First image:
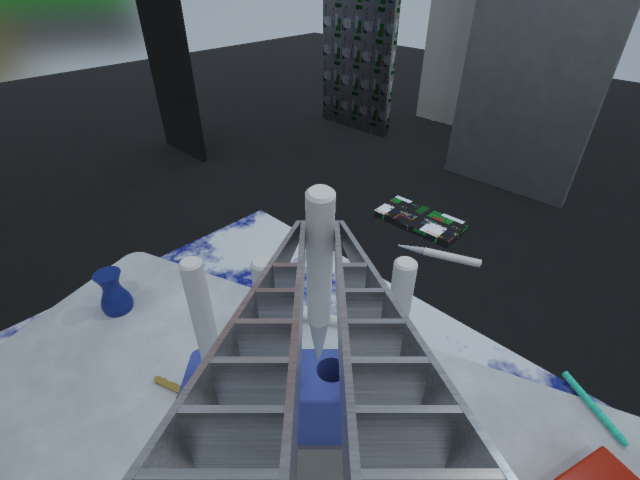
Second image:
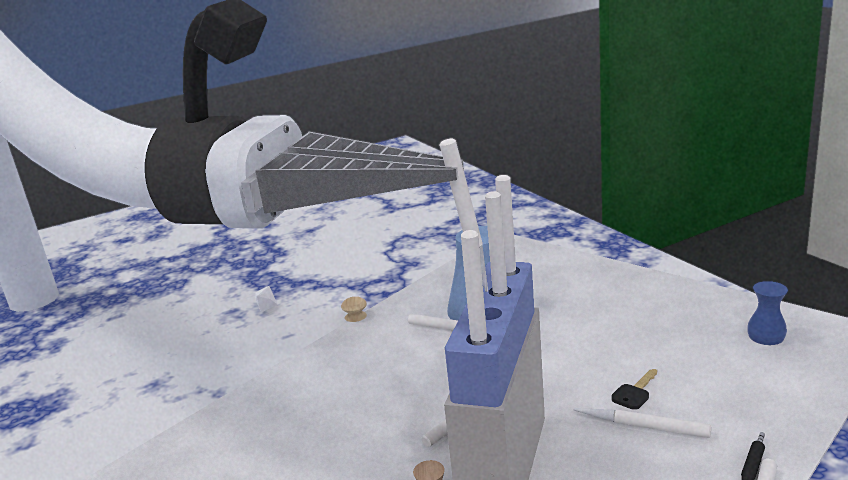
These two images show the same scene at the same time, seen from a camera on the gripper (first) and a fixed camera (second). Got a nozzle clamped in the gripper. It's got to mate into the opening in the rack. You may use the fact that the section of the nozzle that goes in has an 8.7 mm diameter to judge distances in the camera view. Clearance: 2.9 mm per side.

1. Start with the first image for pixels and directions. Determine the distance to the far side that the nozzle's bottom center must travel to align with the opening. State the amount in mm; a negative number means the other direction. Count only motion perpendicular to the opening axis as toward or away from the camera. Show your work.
The first image: bottom at (318, 357), opening at (331, 369)
The second image: bottom at (486, 291), opening at (490, 313)
Let g be the gap along the axis, d the offset away from the first image's camera, and s the offset to the right in the first image
s ≈ -6.1 mm
In the first image it looks 5.1 mm out along the axis: 0.61 g + 0.79 d + 0.02 s = 5.1
In the second image it looks 13.5 mm out along the axis: 0.87 g - 0.14 d - 0.48 s = 13.5
Solving: g = 11.8 mm, d = -2.5 mm
So: 2.5
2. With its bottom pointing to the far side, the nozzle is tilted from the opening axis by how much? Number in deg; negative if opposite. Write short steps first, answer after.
If it were straight, the nozzle would be seen about 39° from end-on
It's seen about 30° from end-on
Its rear end leans 39 - 30 = 9° to the near side, so its bottom points to the far side
So: 9
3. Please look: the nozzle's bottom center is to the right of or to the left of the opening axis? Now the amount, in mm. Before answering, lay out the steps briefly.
Bottom at (318, 357), opening at (331, 369)
Gap along the axis ≈ 11.8 mm
Pushed straight in, it lands at (318, 374)
Its miss has a component of 12.8 px left
Scale that way ≈ 2.09 px/mm
Offset = 12.8 / 2.09 = 6.1 mm
So: Left, 6.1 mm
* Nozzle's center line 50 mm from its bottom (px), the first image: (319, 288)
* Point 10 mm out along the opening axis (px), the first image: (331, 356)
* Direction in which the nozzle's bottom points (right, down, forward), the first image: [-0.01, 0.72, 0.69]
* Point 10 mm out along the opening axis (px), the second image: (488, 299)
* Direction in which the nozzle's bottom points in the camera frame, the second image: [0.26, 0.90, 0.36]
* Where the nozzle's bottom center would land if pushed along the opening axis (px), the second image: (488, 308)
